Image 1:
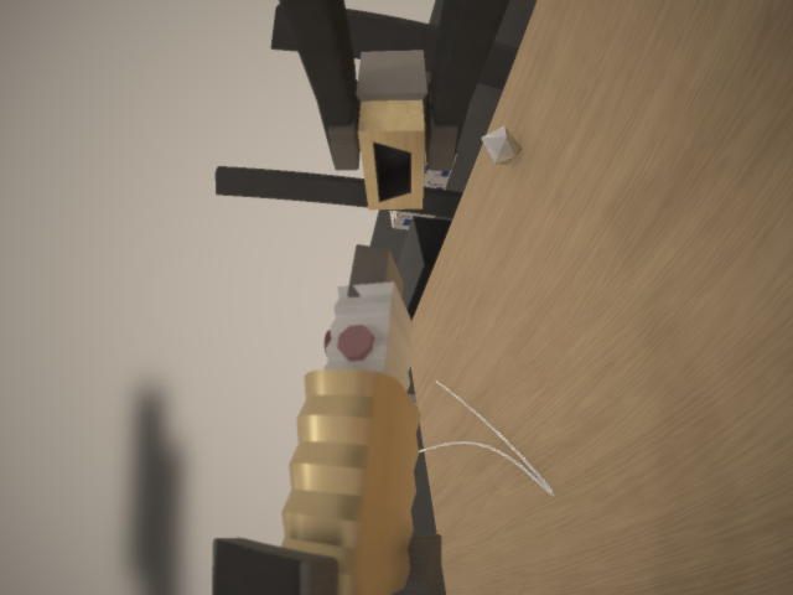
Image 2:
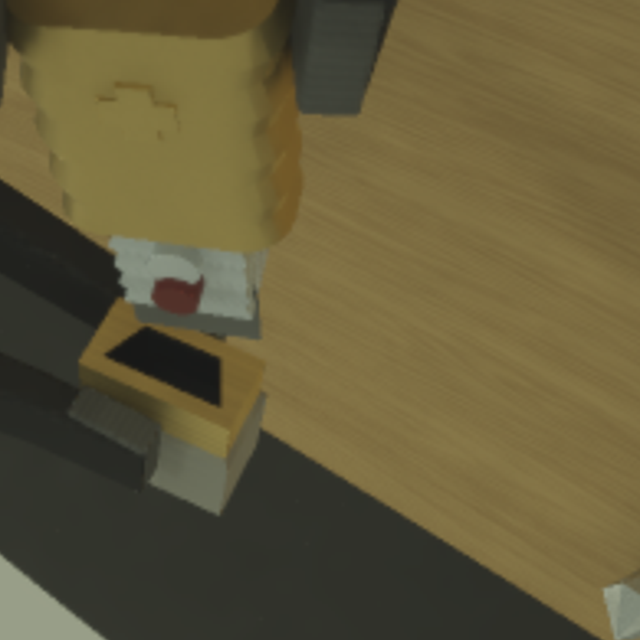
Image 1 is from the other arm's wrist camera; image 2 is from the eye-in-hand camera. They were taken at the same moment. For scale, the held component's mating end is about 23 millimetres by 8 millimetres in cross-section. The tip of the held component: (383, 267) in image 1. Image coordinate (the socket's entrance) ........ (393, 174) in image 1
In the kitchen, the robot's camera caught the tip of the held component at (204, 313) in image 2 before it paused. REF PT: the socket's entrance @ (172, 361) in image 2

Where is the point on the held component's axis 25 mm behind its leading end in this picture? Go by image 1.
(373, 349)

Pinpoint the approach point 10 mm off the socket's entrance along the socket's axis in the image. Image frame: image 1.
(393, 199)

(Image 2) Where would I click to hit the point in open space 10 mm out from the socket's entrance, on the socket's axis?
(173, 337)

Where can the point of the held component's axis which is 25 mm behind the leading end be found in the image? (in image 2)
(190, 235)

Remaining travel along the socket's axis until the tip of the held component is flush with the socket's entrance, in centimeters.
2.88 cm

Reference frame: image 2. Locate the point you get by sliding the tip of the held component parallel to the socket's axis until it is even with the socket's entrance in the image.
(197, 387)

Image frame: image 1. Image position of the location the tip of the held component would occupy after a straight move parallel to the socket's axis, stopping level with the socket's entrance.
(384, 189)

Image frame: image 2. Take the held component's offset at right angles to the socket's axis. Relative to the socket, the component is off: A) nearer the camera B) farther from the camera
A

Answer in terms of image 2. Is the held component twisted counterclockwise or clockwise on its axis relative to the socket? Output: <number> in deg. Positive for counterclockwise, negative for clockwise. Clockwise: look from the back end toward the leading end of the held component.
13

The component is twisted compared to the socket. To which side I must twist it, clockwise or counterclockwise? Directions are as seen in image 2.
Clockwise

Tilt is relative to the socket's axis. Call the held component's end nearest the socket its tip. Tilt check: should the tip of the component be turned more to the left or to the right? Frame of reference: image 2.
left

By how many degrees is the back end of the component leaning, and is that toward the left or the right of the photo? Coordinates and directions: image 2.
8°, toward the left.

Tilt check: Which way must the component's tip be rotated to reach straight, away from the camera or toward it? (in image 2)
The tip must be rotated 2° toward the camera.

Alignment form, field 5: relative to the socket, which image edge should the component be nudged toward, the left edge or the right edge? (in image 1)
Right edge

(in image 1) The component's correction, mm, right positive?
2.7 mm
